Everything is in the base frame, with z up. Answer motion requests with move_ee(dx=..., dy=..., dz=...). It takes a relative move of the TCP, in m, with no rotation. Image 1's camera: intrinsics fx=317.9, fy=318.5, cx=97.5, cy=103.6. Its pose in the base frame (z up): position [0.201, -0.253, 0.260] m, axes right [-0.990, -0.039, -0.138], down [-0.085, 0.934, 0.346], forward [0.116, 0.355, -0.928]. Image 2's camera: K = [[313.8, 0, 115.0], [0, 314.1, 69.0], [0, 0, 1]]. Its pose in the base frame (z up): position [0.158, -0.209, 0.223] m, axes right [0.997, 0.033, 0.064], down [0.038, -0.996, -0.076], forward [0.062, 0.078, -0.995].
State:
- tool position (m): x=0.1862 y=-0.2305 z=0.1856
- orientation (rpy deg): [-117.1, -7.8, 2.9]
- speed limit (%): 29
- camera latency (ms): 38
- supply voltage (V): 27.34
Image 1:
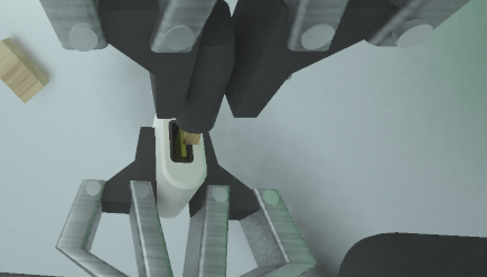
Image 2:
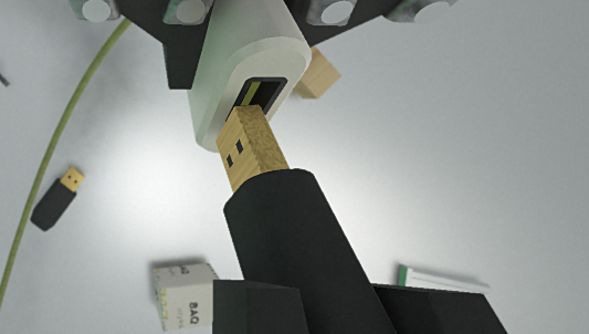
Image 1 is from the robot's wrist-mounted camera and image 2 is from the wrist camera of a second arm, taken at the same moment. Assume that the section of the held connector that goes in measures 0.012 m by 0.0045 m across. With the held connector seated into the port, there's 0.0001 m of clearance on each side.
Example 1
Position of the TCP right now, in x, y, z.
x=0.1862 y=-0.2305 z=0.1856
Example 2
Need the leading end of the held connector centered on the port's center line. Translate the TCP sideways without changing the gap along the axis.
move_ee(dx=0.0023, dy=0.0023, dz=0.0032)
